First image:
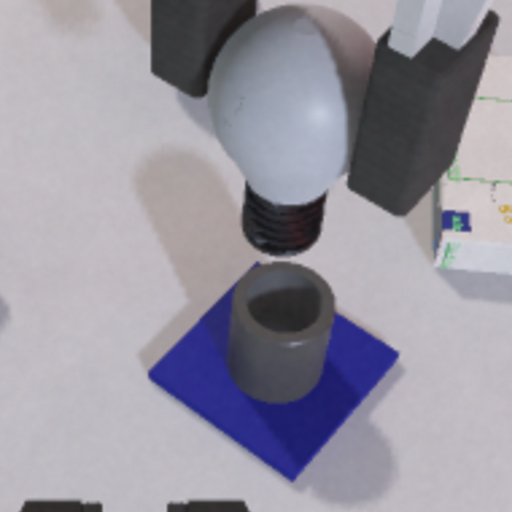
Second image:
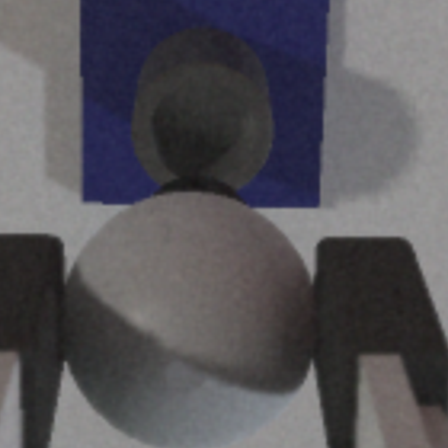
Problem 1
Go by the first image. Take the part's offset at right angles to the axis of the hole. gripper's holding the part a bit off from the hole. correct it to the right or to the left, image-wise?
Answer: to the right
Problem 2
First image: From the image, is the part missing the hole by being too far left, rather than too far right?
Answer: Yes
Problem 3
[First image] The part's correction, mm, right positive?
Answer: 2.7 mm
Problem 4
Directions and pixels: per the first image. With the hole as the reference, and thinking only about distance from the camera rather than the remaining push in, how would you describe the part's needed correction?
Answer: Further from the camera
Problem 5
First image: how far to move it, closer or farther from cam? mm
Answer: farther, 3.4 mm
